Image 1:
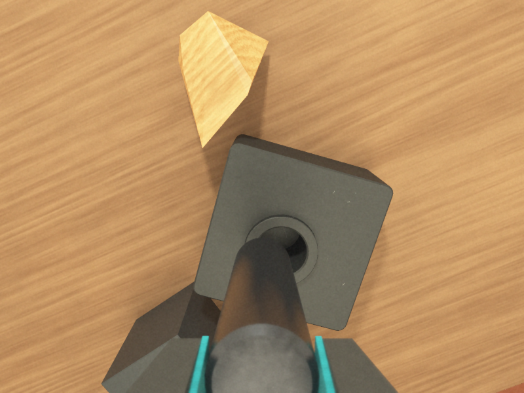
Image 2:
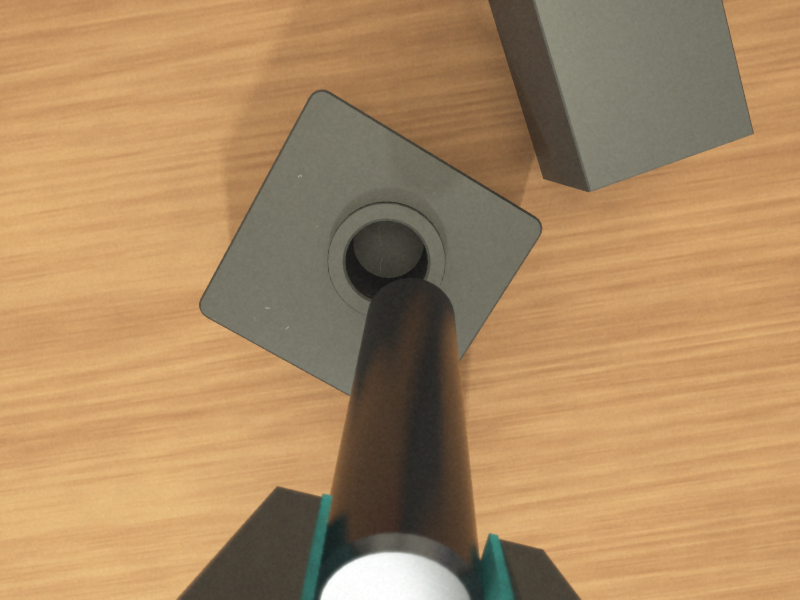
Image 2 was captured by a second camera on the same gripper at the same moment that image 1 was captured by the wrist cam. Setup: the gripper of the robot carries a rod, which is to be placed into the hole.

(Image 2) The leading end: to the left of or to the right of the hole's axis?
right
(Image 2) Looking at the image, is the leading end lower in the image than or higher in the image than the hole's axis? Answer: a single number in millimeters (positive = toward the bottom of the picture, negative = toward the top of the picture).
10.8
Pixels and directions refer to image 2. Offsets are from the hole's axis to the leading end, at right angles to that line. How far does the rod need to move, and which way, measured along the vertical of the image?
10.8 mm toward the top
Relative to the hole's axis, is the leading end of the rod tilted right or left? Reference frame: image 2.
right
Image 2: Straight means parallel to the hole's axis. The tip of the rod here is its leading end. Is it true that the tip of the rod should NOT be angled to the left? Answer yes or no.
no
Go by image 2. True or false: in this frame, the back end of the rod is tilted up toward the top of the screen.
False
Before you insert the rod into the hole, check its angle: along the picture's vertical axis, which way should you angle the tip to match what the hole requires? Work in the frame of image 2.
Down
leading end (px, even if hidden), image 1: [262, 264]
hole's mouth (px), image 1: [281, 252]
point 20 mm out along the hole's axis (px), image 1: [282, 265]
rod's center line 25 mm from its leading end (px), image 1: [262, 277]
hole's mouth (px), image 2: [386, 262]
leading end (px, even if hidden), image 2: [410, 317]
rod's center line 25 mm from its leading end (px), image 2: [409, 350]
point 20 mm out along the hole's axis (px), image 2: [385, 272]
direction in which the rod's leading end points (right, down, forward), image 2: [0.03, -0.36, 0.93]
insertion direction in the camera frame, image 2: [0.00, -0.23, 0.97]
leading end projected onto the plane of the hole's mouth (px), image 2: [409, 290]
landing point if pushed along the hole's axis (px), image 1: [262, 239]
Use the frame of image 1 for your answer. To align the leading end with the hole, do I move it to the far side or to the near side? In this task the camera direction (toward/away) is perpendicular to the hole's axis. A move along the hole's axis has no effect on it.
far side
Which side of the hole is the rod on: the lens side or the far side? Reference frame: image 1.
the lens side
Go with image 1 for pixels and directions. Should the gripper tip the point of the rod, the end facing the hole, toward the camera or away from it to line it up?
Toward the camera
